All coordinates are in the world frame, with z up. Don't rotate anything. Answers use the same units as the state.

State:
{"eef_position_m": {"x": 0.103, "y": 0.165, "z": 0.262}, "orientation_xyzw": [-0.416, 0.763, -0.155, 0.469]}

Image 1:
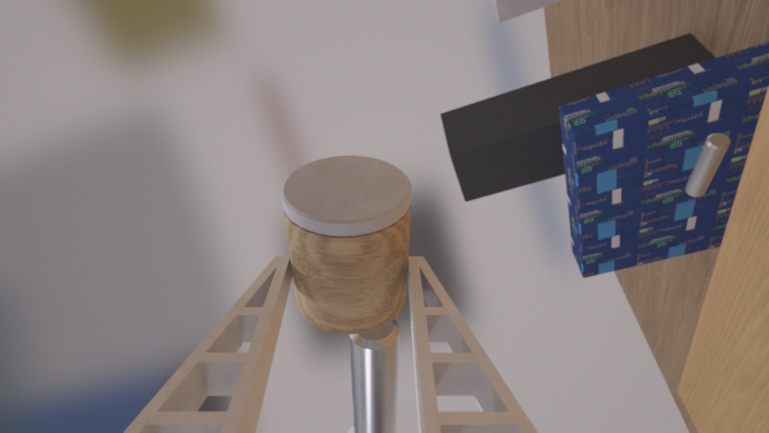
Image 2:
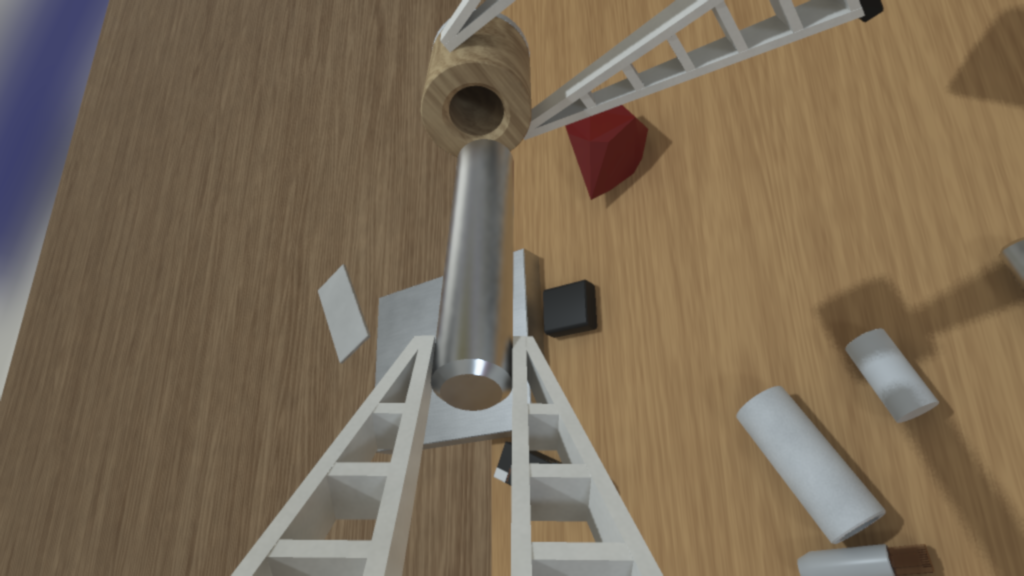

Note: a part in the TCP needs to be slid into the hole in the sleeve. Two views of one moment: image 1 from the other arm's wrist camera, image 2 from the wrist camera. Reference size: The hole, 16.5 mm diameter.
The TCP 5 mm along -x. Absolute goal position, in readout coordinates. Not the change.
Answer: {"x": 0.098, "y": 0.165, "z": 0.262}
